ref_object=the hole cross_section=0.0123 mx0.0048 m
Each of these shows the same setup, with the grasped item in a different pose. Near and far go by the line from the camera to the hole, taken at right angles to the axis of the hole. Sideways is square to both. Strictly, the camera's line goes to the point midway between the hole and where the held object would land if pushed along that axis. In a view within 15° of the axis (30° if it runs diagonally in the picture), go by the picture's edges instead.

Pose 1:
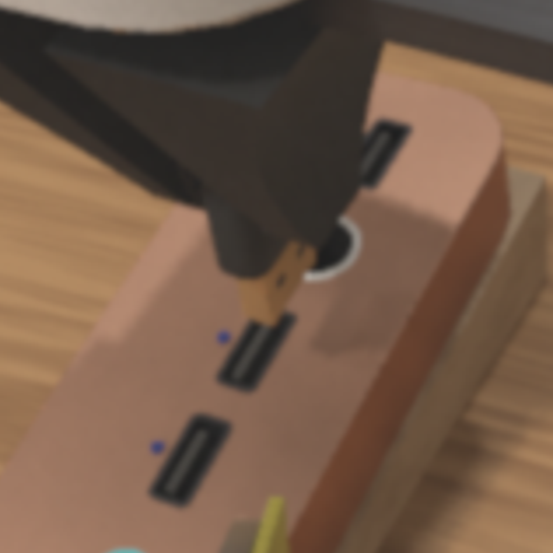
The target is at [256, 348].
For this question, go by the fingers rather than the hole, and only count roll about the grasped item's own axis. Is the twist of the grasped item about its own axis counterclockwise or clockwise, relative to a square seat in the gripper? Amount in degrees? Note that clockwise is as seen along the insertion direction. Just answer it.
5.6° counterclockwise

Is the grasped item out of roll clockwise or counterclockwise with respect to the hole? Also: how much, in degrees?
0.2° clockwise

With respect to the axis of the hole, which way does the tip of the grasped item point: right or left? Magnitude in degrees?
5.2° left
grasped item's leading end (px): [280, 288]
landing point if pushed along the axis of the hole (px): [296, 337]
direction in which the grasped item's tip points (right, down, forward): [-0.03, 0.48, 0.87]

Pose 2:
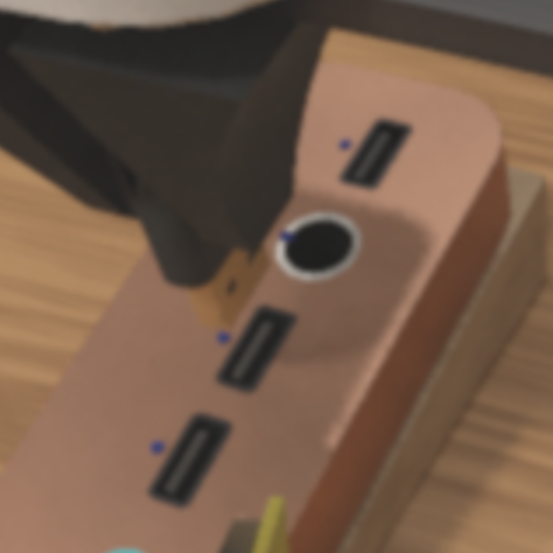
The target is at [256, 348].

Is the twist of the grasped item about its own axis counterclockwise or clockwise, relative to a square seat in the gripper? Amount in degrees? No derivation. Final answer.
0.0°

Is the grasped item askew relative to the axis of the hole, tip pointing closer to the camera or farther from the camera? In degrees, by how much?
0.0°

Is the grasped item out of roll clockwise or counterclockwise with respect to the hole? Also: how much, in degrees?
0.0°

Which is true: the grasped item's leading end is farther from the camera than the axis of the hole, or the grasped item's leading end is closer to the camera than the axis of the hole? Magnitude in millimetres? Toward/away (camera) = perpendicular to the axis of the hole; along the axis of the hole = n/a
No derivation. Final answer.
0 mm

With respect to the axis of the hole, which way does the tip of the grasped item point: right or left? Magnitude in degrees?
0.0°
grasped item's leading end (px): [236, 294]
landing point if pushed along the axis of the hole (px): [256, 348]
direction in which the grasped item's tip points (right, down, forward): [0.06, 0.47, 0.88]

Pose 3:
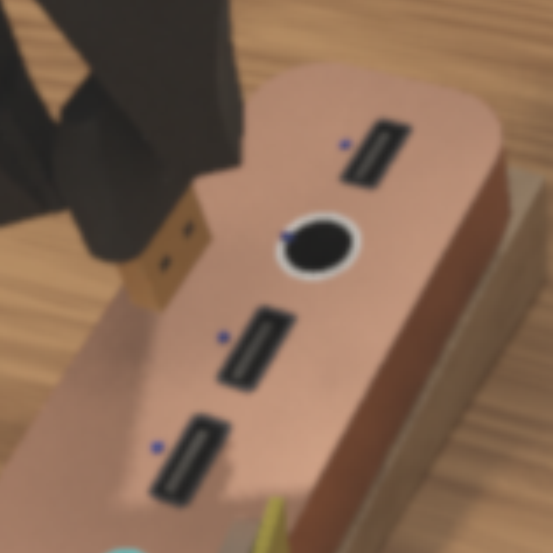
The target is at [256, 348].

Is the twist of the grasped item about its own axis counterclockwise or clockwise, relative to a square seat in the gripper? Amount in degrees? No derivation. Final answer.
29.3° clockwise

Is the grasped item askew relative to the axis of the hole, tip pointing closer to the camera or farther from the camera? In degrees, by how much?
0.0°

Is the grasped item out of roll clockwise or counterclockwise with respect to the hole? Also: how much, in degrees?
1.0° clockwise

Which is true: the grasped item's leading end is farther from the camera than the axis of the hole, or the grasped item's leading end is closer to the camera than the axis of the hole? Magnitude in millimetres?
7 mm closer

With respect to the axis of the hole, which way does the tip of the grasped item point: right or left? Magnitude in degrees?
0.0°
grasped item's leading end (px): [173, 271]
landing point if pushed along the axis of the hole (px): [229, 404]
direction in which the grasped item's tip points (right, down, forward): [0.06, 0.47, 0.88]

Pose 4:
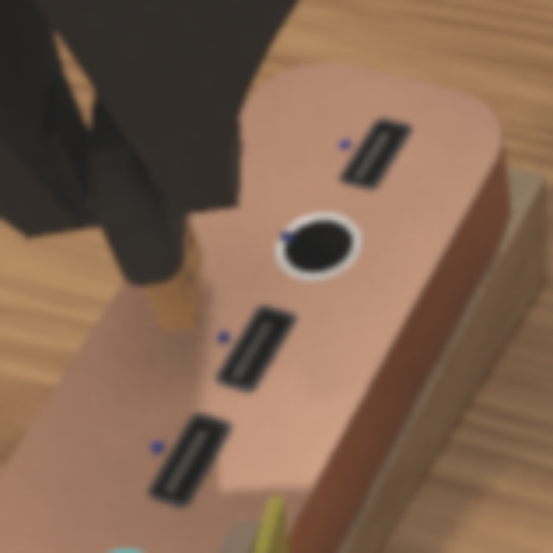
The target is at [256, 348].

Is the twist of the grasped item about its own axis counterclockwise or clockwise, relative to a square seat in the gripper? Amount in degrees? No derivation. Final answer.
0.0°

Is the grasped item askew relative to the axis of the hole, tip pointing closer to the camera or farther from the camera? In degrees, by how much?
0.0°

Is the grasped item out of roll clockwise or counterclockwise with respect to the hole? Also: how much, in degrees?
27.4° counterclockwise

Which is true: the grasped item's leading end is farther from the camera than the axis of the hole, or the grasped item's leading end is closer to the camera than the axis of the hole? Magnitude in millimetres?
6 mm closer

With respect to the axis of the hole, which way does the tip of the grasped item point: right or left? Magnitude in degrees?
0.0°
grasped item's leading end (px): [183, 291]
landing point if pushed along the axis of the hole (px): [228, 399]
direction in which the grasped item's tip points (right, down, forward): [0.06, 0.47, 0.88]

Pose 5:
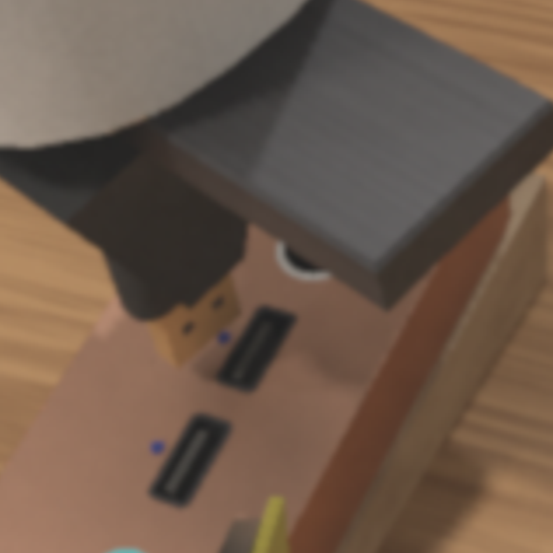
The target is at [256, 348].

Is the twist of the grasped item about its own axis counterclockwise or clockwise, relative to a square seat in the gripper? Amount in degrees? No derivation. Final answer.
0.0°

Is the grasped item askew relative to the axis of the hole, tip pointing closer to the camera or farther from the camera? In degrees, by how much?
1.7° closer

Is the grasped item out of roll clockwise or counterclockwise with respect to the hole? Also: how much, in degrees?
17.4° clockwise

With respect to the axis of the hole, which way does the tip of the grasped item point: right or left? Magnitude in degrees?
3.3° left
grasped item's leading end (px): [200, 334]
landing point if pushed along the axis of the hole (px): [209, 355]
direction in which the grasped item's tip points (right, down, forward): [0.02, 0.52, 0.85]

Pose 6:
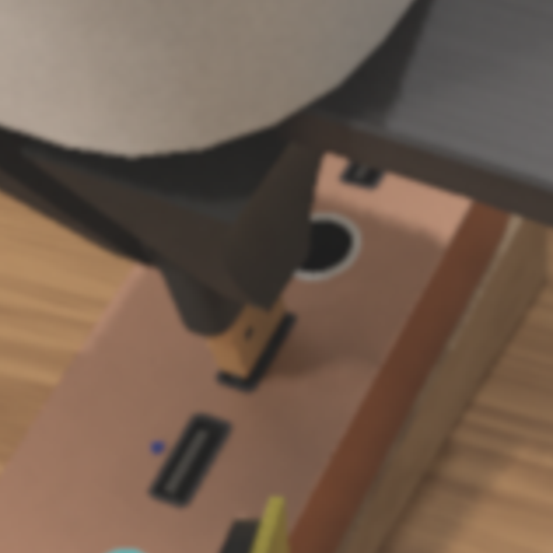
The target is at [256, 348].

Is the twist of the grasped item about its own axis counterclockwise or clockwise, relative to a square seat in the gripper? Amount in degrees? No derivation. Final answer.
3.9° counterclockwise

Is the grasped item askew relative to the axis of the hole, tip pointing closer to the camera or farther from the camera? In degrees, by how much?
0.2° closer

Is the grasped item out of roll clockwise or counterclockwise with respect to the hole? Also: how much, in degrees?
0.0°

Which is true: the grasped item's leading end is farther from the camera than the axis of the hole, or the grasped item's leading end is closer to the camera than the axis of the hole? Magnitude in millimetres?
0 mm

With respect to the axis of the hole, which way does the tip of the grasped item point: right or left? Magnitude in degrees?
0.2° right
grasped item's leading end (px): [252, 338]
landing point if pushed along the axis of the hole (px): [256, 348]
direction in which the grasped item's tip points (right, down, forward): [0.06, 0.48, 0.88]

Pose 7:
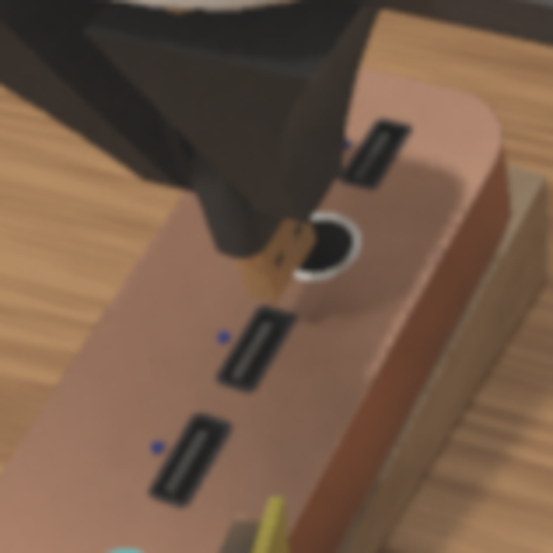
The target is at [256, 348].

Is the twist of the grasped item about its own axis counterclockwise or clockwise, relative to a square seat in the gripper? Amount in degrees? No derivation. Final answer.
0.5° counterclockwise

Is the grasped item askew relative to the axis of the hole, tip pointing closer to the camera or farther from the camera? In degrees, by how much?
1.2° closer

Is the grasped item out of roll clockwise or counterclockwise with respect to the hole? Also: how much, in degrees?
0.5° counterclockwise

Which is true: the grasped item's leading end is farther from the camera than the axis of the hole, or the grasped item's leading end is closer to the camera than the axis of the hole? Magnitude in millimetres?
6 mm farther

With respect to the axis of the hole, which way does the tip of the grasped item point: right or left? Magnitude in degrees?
0.4° left
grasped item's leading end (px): [282, 268]
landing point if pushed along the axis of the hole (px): [292, 299]
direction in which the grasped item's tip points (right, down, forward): [0.06, 0.49, 0.87]

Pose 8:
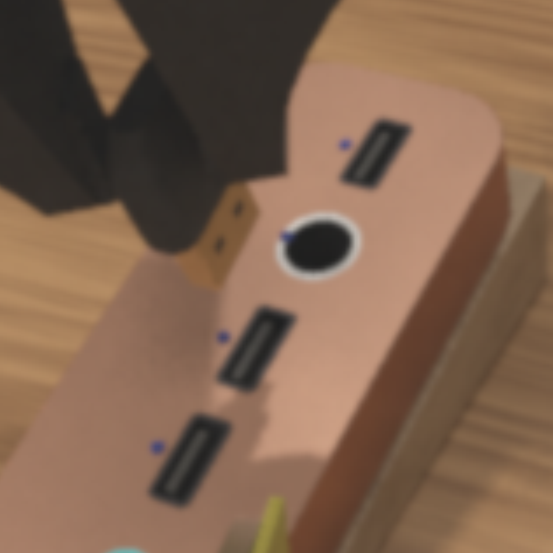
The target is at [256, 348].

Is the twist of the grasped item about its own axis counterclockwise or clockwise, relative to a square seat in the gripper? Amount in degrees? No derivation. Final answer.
26.9° clockwise

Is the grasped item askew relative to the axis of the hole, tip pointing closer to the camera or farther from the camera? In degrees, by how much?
4.8° farther

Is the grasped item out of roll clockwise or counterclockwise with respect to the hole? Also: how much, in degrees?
1.5° counterclockwise

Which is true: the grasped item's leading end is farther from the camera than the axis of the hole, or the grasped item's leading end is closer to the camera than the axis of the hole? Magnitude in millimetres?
2 mm closer

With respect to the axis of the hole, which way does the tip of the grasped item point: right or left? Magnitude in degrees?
5.2° right
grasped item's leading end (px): [226, 248]
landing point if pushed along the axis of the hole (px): [266, 357]
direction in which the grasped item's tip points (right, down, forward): [0.11, 0.37, 0.92]
